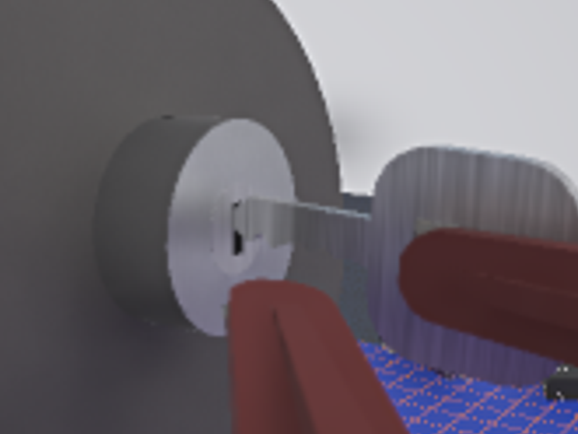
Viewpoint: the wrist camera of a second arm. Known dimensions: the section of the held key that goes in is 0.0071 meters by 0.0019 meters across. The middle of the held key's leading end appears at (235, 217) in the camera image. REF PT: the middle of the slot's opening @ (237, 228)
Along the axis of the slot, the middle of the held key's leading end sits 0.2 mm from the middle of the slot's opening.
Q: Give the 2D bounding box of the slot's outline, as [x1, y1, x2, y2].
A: [232, 201, 242, 256]
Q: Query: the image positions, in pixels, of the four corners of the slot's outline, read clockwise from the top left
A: (232, 203), (241, 201), (242, 253), (233, 256)
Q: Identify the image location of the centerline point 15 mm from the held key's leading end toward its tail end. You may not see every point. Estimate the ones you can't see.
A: (326, 235)
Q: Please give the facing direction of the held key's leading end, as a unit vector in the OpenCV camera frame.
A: [-0.75, -0.18, 0.64]
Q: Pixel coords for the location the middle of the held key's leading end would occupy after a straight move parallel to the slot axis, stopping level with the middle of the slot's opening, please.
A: (234, 217)
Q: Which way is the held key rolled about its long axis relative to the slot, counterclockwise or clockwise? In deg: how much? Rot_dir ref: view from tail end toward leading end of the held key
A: Unclear from this view: somewhere between 7° clockwise and 22° counterclockwise. A closer look or another angle would help.
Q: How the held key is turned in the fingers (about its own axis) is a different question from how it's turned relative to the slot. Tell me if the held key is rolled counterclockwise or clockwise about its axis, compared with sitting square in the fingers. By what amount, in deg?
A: Unclear from this view: probably between 22° clockwise and 7° counterclockwise. A closer look or another angle would help.
